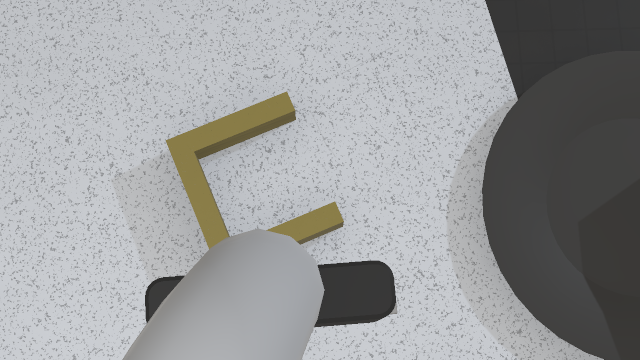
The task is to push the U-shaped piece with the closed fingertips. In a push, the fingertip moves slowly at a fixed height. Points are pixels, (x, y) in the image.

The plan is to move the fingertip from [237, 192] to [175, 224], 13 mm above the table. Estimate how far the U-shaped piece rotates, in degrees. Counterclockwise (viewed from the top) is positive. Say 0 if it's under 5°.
0
